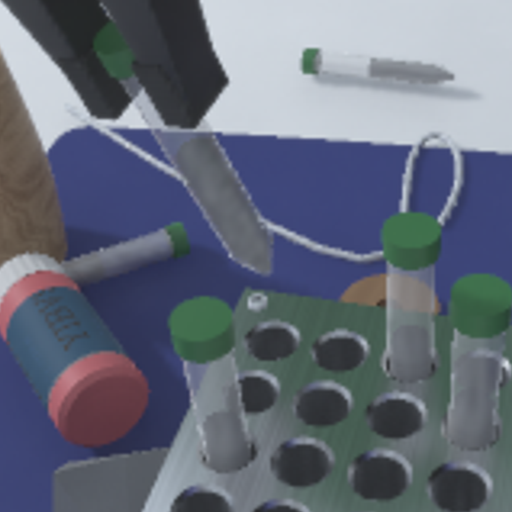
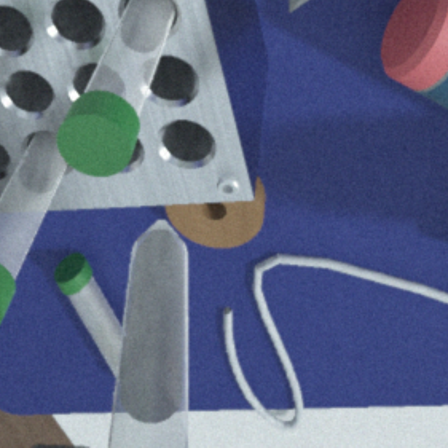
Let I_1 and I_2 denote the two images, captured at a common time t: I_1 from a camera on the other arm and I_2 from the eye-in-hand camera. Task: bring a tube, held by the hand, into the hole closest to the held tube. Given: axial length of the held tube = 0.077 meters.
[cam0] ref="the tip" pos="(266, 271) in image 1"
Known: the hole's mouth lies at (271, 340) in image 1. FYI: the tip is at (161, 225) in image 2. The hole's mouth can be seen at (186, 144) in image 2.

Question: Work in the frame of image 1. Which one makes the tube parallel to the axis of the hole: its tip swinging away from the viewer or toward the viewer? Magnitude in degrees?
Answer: 7 degrees toward
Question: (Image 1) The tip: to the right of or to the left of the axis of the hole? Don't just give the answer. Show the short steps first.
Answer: Tip at (266, 271), hole at (271, 340)
Gap along the axis ≈ 24.4 mm
Pushed straight in, it lands at (275, 341)
Its miss has a component of 3.7 px to the right
Scale that way ≈ 3.79 px/mm
Offset = 3.7 / 3.79 = 1.0 mm
Final answer: Right
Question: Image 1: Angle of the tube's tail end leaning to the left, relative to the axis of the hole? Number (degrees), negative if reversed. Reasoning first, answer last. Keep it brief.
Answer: Tip at (266, 271)
30 mm back along its center line: (217, 190)
If it were straight, that would be at (254, 170)
The difference has a component of 39.0 px to the left
At about 4.42 px/mm, that's 39.0 / 4.42 = 8.8 mm
Its tail end leans asin(8.8 / 30) = 17° that way, so its tip points to the right
Final answer: +17
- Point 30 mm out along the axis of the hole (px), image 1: (260, 252)
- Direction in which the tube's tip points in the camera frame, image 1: [0.27, 0.60, 0.76]
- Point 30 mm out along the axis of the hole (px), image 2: (160, 248)
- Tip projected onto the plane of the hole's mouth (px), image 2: (181, 144)
